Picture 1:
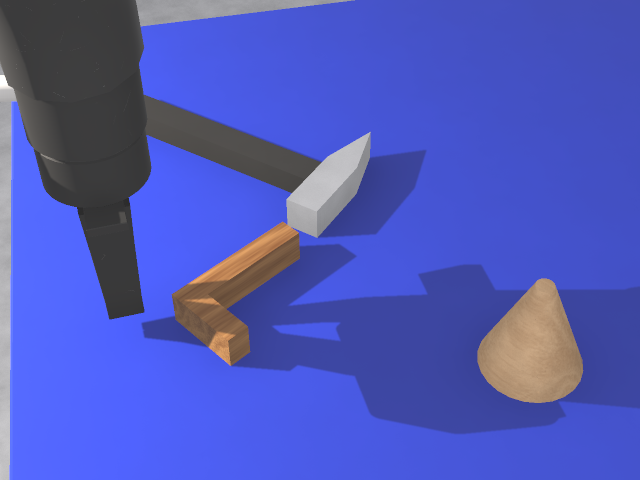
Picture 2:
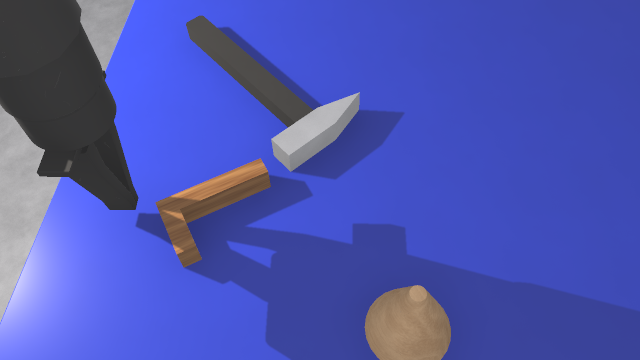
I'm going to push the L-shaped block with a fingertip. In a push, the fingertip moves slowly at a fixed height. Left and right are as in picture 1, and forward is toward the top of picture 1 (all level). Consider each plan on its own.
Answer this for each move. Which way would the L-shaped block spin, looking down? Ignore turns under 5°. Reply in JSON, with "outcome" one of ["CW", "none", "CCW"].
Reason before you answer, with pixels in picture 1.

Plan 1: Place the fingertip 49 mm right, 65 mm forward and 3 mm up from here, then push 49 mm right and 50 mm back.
Center of mass: [233, 290]
Path: [207, 237] to [274, 287]
Looking along the push, its line passes 17 mm left of the center of mass.
Pushing on the left turns it clockwise.
Answer: {"outcome": "CW"}

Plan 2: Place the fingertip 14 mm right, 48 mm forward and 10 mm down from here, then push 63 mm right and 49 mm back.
Center of mass: [233, 290]
Path: [157, 268] to [243, 319]
Looking along the push, its line passes 12 mm right of the center of mass.
Pushing on the right turns it counterclockwise.
Answer: {"outcome": "CCW"}

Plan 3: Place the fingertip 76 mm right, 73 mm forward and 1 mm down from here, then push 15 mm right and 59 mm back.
Center of mass: [233, 290]
Path: [247, 232] to [265, 293]
Looking along the push, its line passes 20 mm left of the center of mass.
Pushing on the left turns it clockwise.
Answer: {"outcome": "CW"}
